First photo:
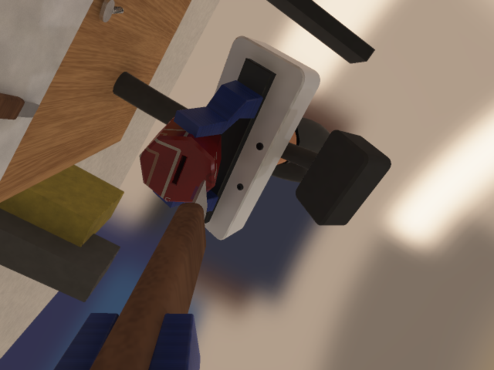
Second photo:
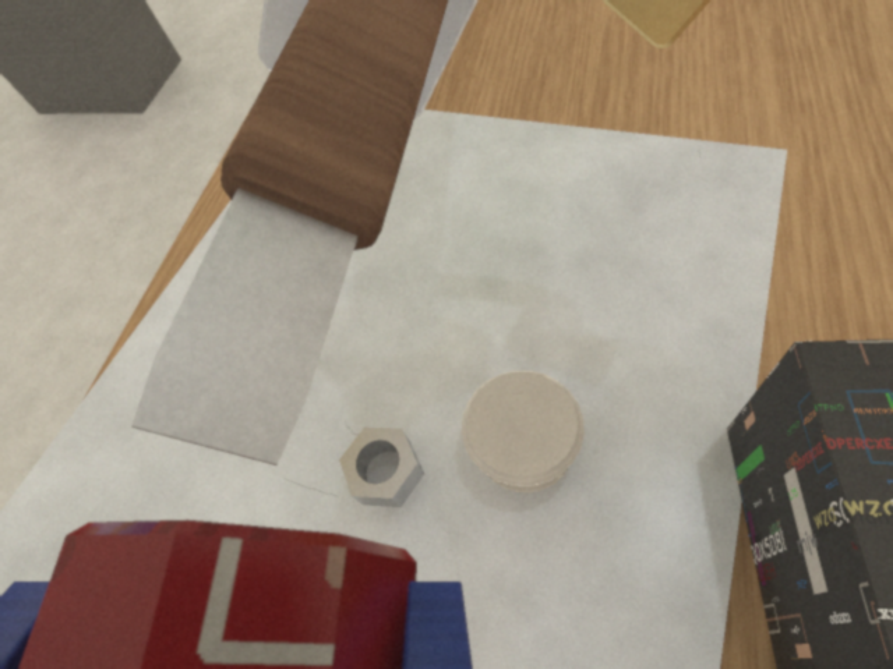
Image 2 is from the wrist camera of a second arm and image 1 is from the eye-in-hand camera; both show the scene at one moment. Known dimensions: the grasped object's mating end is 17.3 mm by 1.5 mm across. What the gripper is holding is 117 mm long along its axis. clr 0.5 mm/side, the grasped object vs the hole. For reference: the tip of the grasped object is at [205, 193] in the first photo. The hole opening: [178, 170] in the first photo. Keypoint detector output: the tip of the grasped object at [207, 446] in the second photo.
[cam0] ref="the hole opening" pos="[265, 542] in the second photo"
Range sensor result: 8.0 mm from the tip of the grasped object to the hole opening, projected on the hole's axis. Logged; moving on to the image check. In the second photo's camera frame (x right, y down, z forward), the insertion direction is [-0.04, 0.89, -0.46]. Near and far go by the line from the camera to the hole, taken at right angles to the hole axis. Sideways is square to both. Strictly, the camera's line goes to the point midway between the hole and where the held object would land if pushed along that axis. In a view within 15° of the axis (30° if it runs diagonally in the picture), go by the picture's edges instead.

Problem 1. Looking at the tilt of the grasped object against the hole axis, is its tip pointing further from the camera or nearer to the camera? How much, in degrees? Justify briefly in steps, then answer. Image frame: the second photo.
Tip at [207, 446]
50 mm back along its center line: [328, 142]
If it were straight, that would be at [288, 126]
The difference has a component of 2.0 px further from the camera
At about 4.77 px/mm, that's 2.0 / 4.77 = 0.4 mm
Its tail end leans asin(0.4 / 50) = 0° that way
=> 0°
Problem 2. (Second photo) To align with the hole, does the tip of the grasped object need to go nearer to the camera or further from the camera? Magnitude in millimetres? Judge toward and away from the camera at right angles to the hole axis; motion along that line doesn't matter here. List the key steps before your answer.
The second photo: tip at [207, 446], hole at [265, 542]
The first photo: tip at [205, 193], hole at [178, 170]
Let g be the gap along the axis, d the offset away from the second photo's camera, and s the offset to the right in the second photo
s ≈ -9.0 mm
In the second photo it looks 9.3 mm out along the axis: 1.0 g - 0.09 d = 9.3
In the first photo it looks 17.7 mm across the axis (right is positive): -0.89 d - 0.46 s = 17.7
Solving: g = 7.9 mm, d = -15.2 mm
=> Further, 15.2 mm
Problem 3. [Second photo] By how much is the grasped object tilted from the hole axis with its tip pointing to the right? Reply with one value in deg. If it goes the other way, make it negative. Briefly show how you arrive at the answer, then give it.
Tip at [207, 446]
50 mm back along its center line: [328, 142]
If it were straight, that would be at [288, 126]
The difference has a component of 42.7 px to the right
At about 6.81 px/mm, that's 42.7 / 6.81 = 6.3 mm
Its tail end leans asin(6.3 / 50) = 7° that way, so its tip points to the left
=> -7
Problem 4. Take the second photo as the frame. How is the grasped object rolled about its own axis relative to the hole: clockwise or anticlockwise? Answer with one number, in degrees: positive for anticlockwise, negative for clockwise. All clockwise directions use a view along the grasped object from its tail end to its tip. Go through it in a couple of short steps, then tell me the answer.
Across its tip, its midline runs from [131, 426] to [276, 465]
Matched to the hole, that would run from [141, 436] to [274, 457]
So it's rolled about 26° anticlockwise
=> 26
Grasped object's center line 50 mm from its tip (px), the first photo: [185, 246]
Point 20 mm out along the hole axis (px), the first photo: [169, 188]
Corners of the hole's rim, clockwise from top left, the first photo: [182, 155], [186, 157], [175, 184], [171, 183]
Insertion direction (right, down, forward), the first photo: [0.02, -0.48, 0.87]
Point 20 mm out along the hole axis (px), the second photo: [292, 400]
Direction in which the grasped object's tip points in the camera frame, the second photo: [-0.16, 0.85, -0.50]
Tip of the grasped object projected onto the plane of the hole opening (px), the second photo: [187, 521]
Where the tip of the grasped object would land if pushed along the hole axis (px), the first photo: [207, 186]
